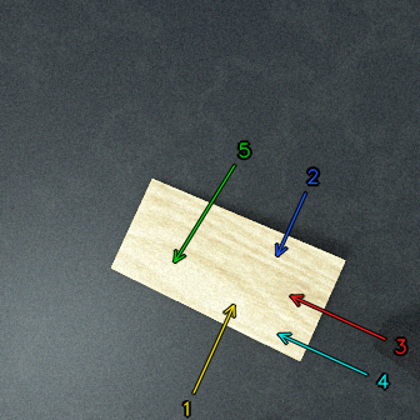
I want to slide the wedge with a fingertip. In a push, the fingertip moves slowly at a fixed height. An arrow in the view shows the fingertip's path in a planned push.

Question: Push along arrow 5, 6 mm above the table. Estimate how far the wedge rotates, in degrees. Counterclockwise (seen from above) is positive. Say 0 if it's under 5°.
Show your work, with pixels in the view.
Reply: The push goes from (234, 165) to (174, 261).
In the view, it goes mostly down.
The center of mass is at (244, 275).
The push's line passes left of the center of mass.
Pushing down, left of the center of mass, turns it counterclockwise.
Answer: 37
